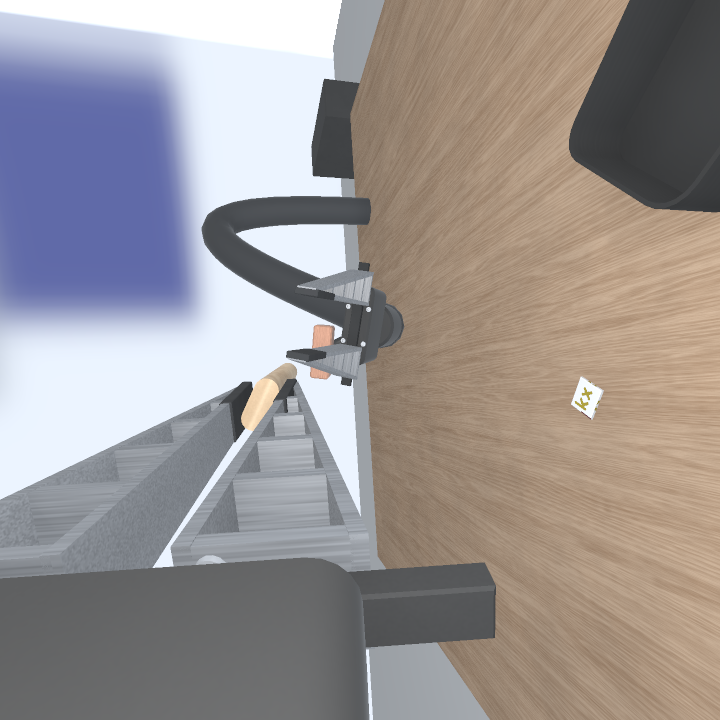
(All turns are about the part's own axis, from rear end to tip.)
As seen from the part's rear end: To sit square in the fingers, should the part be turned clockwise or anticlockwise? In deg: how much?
anticlockwise, 28.4 deg
